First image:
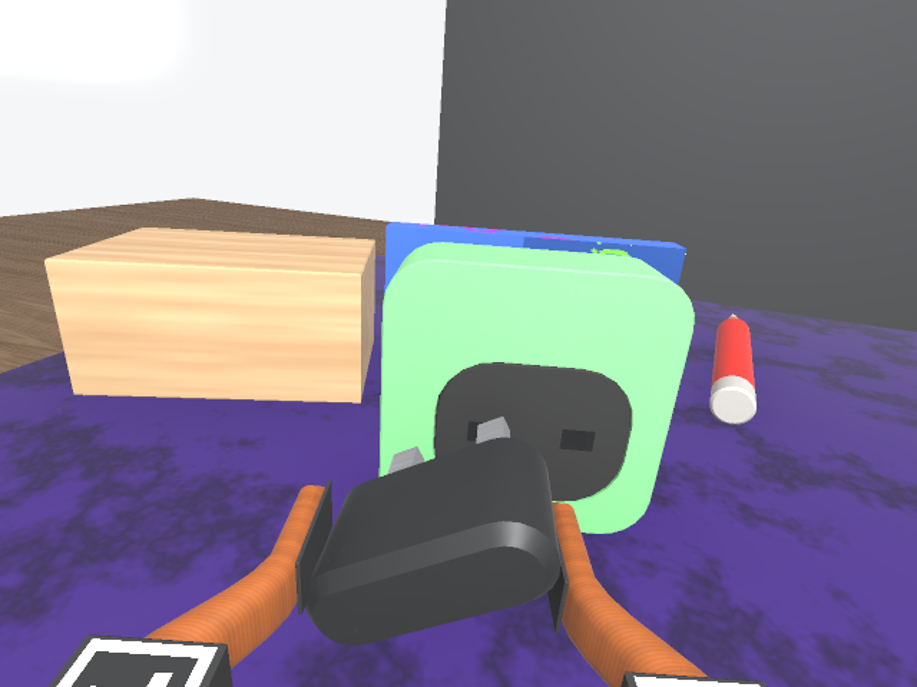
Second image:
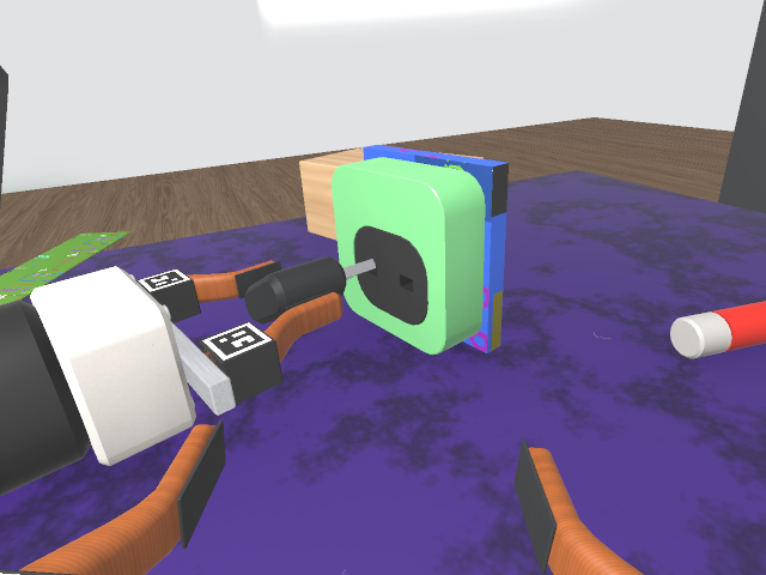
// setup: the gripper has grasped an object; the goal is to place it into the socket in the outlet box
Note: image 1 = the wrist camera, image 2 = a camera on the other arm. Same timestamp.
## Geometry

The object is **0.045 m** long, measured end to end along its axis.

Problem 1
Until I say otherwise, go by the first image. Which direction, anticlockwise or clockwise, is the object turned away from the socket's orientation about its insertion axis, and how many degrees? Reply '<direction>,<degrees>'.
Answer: anticlockwise,28
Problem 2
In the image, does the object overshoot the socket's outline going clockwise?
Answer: No.
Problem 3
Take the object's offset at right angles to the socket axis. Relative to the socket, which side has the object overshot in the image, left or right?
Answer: Left
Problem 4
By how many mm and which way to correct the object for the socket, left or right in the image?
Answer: 18.8 mm right
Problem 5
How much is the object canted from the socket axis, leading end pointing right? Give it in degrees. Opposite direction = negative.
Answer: 2
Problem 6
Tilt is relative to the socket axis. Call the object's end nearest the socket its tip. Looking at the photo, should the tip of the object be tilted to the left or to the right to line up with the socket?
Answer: To the left.
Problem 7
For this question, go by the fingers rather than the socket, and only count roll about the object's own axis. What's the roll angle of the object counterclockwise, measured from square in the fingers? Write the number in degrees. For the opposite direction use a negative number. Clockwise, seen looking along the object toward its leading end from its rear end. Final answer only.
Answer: 28
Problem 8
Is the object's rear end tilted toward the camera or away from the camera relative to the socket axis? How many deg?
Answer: 0°
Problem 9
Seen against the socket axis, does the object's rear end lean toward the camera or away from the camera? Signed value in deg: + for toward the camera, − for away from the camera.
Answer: 0
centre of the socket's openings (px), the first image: [530, 436]
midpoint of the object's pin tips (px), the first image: [450, 441]
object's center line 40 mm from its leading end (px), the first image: [428, 572]
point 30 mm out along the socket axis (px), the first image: [546, 525]
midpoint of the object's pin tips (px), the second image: [359, 269]
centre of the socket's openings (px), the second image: [388, 275]
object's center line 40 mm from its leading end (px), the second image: [272, 298]
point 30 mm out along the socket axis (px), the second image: [324, 299]
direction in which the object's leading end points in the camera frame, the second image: [0.81, -0.29, 0.51]
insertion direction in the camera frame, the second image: [0.78, -0.31, 0.55]
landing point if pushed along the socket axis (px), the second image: [360, 269]
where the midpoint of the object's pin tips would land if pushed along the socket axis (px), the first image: [451, 439]
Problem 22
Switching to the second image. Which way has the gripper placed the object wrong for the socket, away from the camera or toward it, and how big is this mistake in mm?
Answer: Away from the camera, 17.7 mm.
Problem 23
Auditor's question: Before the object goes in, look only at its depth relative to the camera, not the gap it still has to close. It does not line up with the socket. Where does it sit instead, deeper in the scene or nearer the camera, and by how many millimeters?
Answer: Deeper in the scene, 17.7 mm
